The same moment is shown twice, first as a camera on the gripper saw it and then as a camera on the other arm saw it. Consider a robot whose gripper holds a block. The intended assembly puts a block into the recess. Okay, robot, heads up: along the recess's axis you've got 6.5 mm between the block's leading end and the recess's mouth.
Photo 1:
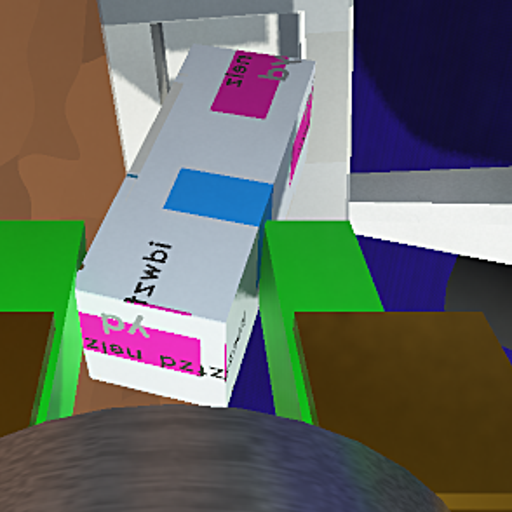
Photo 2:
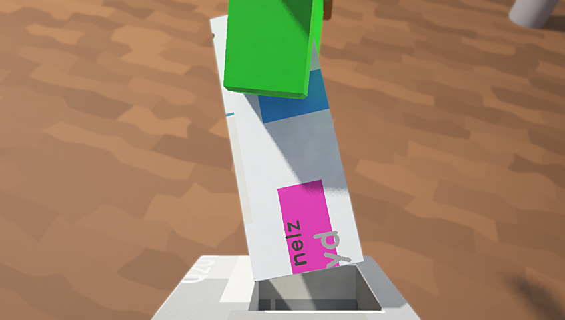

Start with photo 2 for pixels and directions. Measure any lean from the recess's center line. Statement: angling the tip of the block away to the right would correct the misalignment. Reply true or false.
false
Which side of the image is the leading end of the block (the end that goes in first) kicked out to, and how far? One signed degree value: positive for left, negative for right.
-12°
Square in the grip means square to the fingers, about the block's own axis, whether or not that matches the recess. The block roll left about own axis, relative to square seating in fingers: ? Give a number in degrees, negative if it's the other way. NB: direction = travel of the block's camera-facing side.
-3
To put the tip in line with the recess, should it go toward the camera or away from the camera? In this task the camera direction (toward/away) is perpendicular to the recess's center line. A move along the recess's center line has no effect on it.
away
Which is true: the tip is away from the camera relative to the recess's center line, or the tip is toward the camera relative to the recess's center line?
toward
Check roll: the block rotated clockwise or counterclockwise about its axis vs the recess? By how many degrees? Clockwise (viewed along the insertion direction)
clockwise, 6°
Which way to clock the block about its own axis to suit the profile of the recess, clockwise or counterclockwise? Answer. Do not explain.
counterclockwise
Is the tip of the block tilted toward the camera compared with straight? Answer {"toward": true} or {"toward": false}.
{"toward": true}
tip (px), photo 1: [252, 102]
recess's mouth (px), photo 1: [229, 88]
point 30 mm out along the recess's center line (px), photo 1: [220, 164]
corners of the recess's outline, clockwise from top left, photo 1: [149, 23], [300, 12], [302, 148], [167, 154]
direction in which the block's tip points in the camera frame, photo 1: [0.30, -0.75, 0.59]
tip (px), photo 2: [311, 265]
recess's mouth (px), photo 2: [310, 284]
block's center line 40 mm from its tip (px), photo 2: [280, 106]
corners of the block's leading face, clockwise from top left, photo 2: [253, 282], [272, 267], [356, 252], [364, 262]
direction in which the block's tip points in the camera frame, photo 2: [0.19, 0.97, -0.18]
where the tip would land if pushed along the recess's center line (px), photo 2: [311, 292]
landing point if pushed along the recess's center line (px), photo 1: [253, 88]
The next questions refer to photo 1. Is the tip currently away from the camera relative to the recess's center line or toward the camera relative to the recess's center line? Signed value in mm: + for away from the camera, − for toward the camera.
0
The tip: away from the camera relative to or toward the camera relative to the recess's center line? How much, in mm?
0 mm
